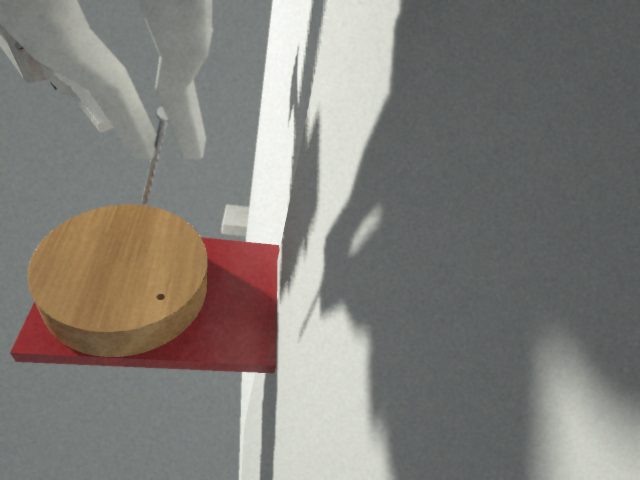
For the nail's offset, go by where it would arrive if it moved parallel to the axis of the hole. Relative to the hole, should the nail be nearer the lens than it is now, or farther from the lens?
Nearer
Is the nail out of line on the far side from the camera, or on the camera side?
On the far side from the camera, 1 mm.
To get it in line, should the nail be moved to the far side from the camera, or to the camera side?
To the camera side, 1 mm.
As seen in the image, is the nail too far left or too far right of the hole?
Too far left
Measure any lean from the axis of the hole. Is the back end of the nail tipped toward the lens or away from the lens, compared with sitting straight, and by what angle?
Toward the lens, 19°
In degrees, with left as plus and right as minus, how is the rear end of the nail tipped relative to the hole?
-9°
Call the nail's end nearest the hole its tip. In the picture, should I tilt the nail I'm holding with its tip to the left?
No
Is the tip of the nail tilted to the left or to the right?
The tip is tilted to the left.
